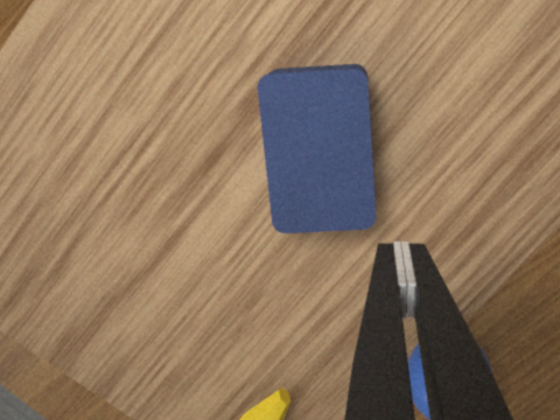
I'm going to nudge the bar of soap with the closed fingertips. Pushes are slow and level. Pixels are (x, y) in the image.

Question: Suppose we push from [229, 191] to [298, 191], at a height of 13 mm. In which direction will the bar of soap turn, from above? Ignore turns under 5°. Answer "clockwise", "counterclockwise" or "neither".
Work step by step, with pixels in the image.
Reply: In the image, it goes mostly right.
The center of mass is at [320, 147].
The push's line passes below the center of mass.
Pushing right, below the center of mass, turns it counterclockwise.
Answer: counterclockwise
